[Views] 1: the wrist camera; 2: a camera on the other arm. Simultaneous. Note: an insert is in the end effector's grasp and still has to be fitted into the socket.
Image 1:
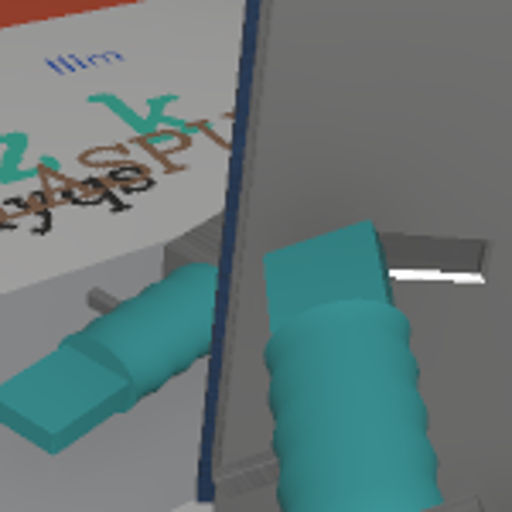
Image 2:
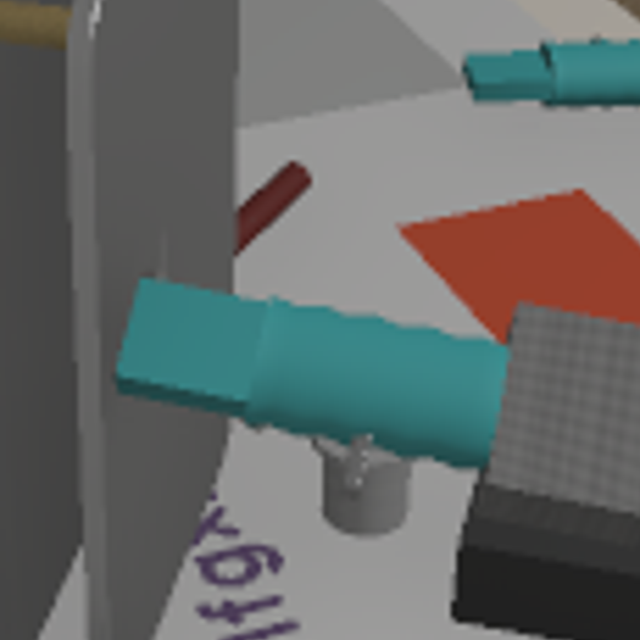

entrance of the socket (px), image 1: (427, 257)
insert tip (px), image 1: (323, 248)
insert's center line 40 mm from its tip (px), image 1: (358, 484)
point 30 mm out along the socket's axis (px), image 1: (455, 403)
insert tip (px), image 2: (127, 334)
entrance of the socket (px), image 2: (149, 283)
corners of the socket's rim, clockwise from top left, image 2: (164, 237), (164, 271), (134, 331), (134, 296)
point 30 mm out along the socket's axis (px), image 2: (360, 313)
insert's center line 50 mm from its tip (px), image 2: (495, 407)
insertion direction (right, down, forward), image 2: [-0.97, -0.15, 0.18]
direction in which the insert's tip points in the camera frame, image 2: [-0.98, -0.20, 0.06]
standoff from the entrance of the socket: 0.9 mm
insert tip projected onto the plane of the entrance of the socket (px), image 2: (121, 333)
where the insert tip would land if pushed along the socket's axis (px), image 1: (323, 244)

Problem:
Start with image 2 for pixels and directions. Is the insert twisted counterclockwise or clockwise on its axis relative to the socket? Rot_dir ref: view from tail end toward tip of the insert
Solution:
counterclockwise

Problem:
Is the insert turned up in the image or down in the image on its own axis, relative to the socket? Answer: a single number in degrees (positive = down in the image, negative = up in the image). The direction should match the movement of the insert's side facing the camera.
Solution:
26.9

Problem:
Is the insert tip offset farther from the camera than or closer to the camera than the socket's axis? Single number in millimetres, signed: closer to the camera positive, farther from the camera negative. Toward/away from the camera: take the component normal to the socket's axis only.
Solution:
12.7

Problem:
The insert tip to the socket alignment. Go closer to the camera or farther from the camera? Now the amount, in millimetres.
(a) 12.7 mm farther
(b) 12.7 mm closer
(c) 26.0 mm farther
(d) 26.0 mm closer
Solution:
a

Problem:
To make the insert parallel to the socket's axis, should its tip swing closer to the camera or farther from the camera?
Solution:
farther

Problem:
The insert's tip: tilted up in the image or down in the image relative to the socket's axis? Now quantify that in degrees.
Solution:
up, 3.1°

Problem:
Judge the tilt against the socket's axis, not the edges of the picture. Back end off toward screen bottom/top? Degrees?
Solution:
Toward screen bottom, 3.1°

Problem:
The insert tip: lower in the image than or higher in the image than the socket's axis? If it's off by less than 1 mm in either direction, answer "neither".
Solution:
lower

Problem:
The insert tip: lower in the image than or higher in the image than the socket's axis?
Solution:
lower
